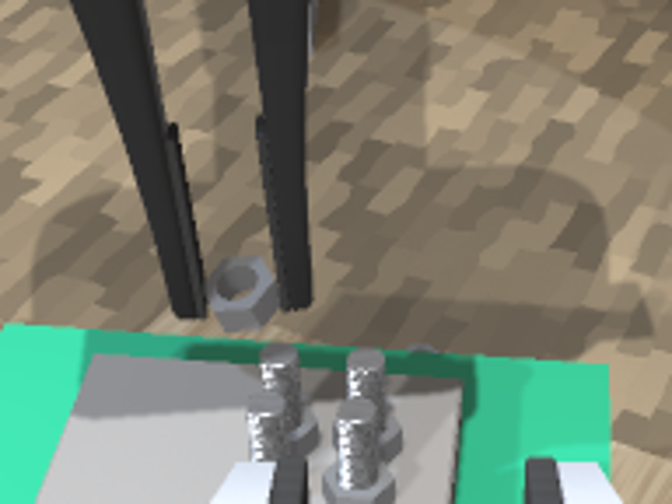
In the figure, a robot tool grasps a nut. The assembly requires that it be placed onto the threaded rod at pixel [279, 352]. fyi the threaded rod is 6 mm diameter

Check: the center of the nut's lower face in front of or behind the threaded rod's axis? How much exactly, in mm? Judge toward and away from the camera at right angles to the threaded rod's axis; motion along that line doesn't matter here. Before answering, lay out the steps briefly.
Lower end at (248,306), threaded rod at (279,352)
Gap along the axis ≈ 9.9 mm
Pushed straight on, it lands at (253,360)
Its miss has a component of 6.1 px toward the viewer
Scale that way ≈ 4.15 px/mm
Offset = 6.1 / 4.15 = 1.5 mm
So: 1.5 mm in front
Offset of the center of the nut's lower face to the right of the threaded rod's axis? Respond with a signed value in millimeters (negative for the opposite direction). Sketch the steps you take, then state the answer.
Lower end at (248,306), threaded rod at (279,352)
Gap along the axis ≈ 9.9 mm
Pushed straight on, it lands at (253,360)
Its miss has a component of 26.1 px to the left
Scale that way ≈ 6.71 px/mm
Offset = 26.1 / 6.71 = 3.9 mm
So: -3.9
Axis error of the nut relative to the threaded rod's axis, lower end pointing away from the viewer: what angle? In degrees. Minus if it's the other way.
+12
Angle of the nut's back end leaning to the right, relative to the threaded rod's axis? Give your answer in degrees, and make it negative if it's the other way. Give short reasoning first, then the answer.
Lower end at (248,306)
10 mm back along its center line: (225,259)
If it were straight, that would be at (243,246)
The difference has a component of 18.8 px to the left
At about 7.26 px/mm, that's 18.8 / 7.26 = 2.6 mm
Its back end leans asin(2.6 / 10) = 15° that way, so its lower end points to the right
So: -15
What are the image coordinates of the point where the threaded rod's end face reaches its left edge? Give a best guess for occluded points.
(259,354)
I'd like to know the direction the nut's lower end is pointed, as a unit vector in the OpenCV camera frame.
[0.22, 0.48, 0.85]
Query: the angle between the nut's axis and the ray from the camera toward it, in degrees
44
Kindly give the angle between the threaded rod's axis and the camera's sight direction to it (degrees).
52
